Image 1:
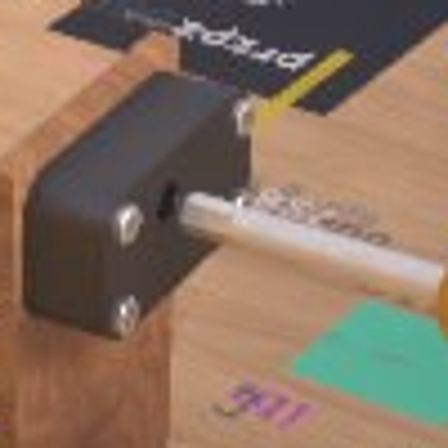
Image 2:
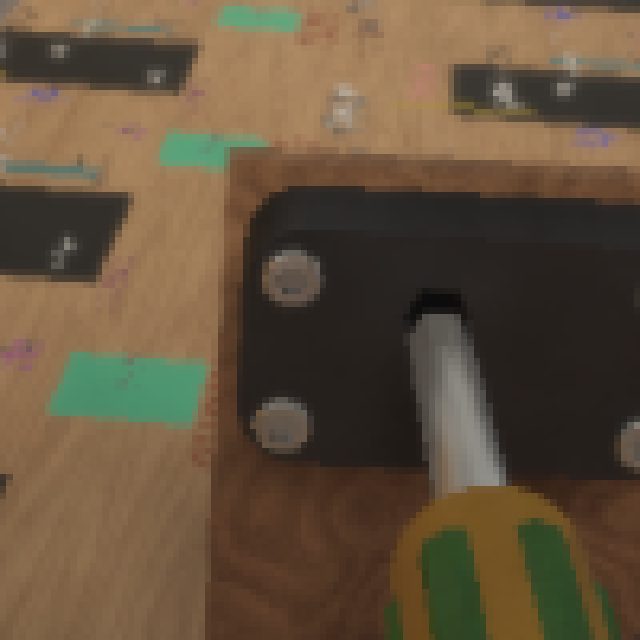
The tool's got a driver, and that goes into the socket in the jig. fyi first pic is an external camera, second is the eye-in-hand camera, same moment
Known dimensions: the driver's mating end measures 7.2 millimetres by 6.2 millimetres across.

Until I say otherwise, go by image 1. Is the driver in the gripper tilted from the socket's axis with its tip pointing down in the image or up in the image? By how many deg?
Up, 0.7°

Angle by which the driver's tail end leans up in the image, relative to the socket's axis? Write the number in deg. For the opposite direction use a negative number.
-0.7

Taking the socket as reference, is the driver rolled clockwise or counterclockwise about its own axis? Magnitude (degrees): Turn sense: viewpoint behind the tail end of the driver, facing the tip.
Counterclockwise, 1.6°
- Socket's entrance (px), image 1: (168, 202)
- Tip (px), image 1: (186, 211)
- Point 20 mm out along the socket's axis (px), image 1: (273, 231)
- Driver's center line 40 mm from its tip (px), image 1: (399, 275)
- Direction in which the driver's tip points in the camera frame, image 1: [-0.84, -0.28, 0.47]
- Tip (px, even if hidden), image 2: (438, 337)
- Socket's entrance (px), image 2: (437, 320)
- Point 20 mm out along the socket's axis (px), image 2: (453, 391)
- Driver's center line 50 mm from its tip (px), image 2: (485, 559)
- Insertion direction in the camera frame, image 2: [0.00, -0.46, 0.89]
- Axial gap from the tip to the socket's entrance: 3.5 mm
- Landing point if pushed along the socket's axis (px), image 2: (436, 326)
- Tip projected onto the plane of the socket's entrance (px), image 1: (168, 205)

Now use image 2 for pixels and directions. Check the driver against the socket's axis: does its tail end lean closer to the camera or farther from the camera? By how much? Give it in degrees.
Farther, 0.8°
